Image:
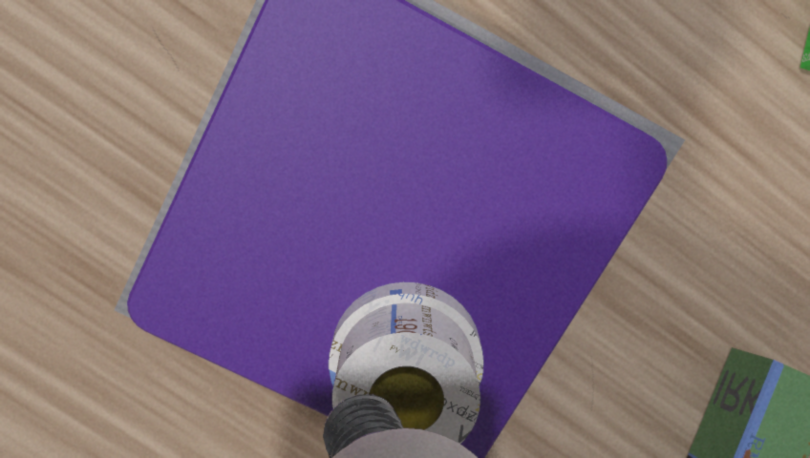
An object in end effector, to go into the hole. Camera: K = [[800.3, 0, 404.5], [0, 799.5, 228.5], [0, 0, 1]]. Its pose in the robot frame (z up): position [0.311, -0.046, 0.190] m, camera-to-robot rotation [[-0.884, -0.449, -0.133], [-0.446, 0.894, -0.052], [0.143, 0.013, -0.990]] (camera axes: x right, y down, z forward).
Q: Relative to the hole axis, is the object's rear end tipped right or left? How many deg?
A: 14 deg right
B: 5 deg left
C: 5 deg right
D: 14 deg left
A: A

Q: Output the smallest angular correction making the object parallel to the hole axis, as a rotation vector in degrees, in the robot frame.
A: [-7, 12, -4]

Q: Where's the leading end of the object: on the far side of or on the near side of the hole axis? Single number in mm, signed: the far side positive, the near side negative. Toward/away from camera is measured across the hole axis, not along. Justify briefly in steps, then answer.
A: Leading end at (360, 427), hole at (406, 400)
Gap along the axis ≈ 13.1 mm
Pushed straight in, it lands at (364, 392)
Its miss has a component of 6.3 px to the near side
Scale that way ≈ 4.63 px/mm
Offset = 6.3 / 4.63 = 1.4 mm
Final answer: -1.4

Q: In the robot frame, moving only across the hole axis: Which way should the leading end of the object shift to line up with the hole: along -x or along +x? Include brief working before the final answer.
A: Move right ≈ 8.2 mm, along [-0.91, -0.40, 0.13]
Move to the far side ≈ 1.4 mm, along [-0.42, 0.86, -0.28]
x: 8.2 × -0.91 + 1.4 × -0.42 = -8.0 mm
Final answer: -x

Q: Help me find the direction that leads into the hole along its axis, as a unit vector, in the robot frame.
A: [0.00, -0.30, -0.95]

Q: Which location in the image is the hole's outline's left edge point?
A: (368, 398)

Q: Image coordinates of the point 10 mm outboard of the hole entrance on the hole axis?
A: (406, 427)

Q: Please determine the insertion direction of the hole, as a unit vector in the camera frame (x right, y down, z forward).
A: [0.00, -0.28, 0.96]

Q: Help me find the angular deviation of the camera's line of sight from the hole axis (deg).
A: 29

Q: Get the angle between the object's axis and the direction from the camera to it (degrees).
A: 32

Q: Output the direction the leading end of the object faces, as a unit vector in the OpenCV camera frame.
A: [-0.25, -0.27, 0.93]
